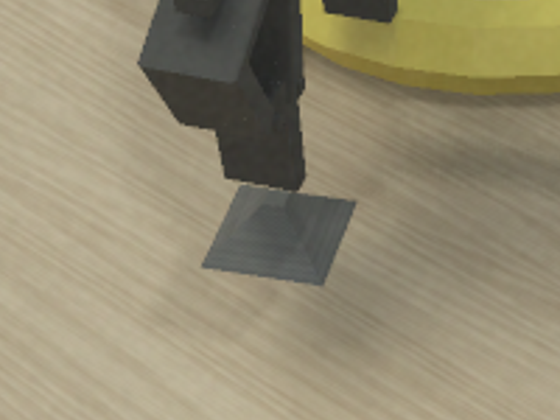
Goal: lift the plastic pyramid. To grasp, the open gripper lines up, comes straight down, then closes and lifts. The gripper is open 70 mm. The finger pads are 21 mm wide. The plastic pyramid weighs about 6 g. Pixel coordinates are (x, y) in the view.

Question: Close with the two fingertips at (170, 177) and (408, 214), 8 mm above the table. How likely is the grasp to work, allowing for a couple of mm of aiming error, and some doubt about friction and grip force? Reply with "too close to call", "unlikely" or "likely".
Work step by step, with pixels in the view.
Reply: Way in: clear.
The fingers overlap it by 6 mm from their tips.
They meet a corner or a slope.
That's too steep for friction to hold.
Answer: unlikely
